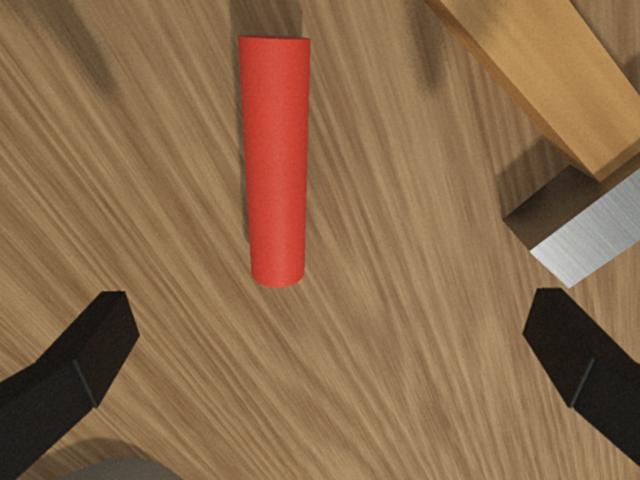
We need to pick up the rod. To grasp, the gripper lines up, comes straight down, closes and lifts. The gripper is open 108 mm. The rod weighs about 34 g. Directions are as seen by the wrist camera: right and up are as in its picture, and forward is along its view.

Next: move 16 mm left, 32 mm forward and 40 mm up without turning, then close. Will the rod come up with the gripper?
No.
